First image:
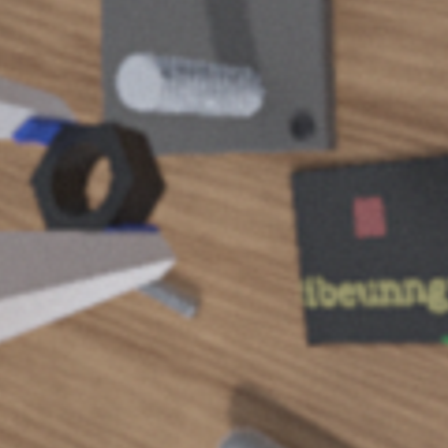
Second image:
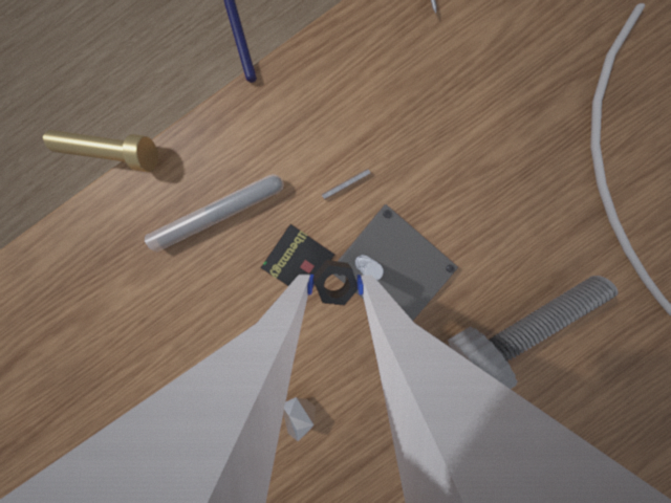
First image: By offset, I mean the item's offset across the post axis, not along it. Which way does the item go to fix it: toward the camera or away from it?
Away from the camera, 17 mm.
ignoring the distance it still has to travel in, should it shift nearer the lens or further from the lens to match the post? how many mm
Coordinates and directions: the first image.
further from the lens, 17 mm
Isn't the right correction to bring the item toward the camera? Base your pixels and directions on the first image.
No
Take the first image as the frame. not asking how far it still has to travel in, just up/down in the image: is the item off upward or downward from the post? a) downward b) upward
a
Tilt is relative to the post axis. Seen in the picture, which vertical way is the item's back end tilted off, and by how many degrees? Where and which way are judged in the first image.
Up, 9.3°
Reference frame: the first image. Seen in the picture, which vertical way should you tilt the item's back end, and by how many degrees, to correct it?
Down, 9.3°
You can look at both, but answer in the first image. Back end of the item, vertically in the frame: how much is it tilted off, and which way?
9.3°, up
